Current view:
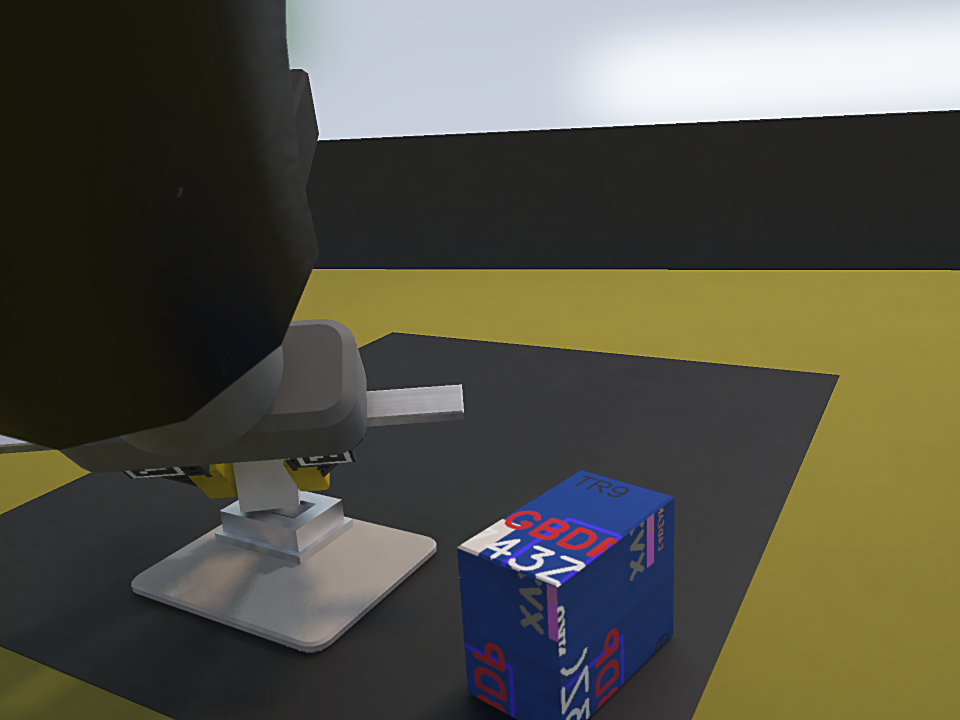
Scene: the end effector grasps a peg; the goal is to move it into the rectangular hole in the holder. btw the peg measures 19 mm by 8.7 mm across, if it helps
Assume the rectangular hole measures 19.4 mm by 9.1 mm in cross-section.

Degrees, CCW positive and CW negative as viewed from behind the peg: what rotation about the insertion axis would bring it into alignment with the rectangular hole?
-38°
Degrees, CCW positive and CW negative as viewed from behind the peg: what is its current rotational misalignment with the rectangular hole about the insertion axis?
38°
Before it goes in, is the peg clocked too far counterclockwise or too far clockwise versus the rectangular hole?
counterclockwise
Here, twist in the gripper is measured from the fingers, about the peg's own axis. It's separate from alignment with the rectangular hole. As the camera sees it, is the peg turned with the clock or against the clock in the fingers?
against
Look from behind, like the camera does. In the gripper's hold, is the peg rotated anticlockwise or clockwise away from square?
It's rotated anticlockwise by 5 degrees.
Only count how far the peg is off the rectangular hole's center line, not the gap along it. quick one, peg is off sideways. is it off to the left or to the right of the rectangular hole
to the left
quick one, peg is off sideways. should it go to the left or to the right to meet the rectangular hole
to the right
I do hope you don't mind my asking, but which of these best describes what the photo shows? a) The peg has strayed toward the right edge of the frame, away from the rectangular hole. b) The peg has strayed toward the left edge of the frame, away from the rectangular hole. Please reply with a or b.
b
